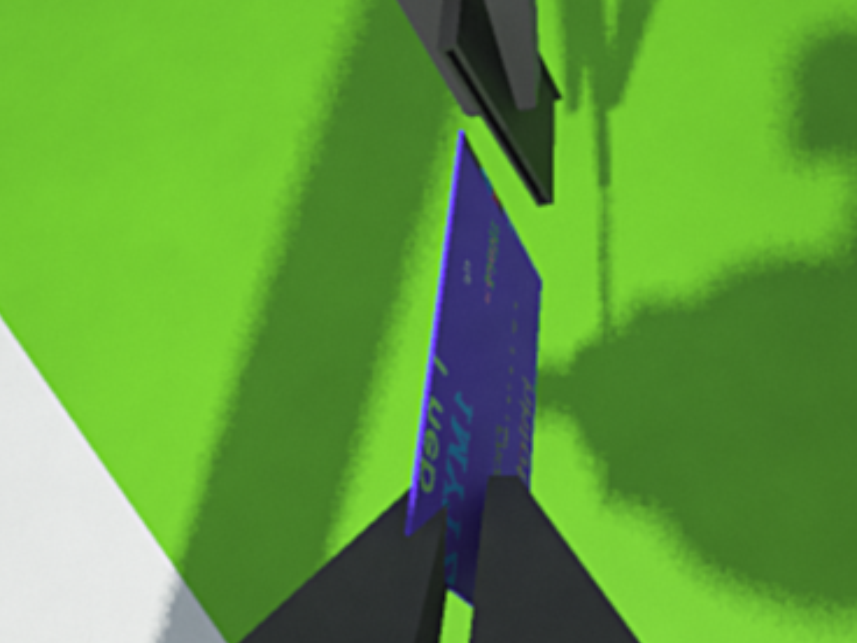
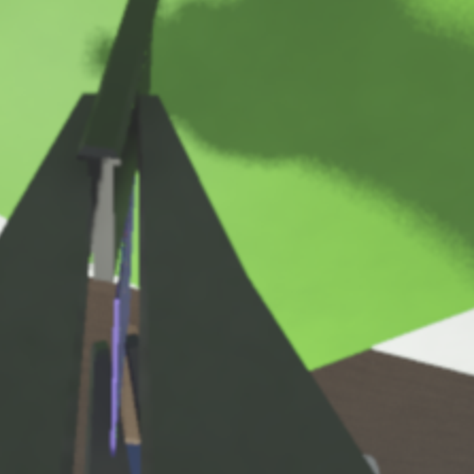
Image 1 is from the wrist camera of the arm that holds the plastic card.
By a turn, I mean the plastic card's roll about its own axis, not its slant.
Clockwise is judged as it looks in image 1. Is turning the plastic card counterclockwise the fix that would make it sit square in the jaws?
no
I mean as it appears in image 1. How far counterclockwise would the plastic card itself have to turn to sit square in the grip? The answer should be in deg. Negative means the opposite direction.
-19
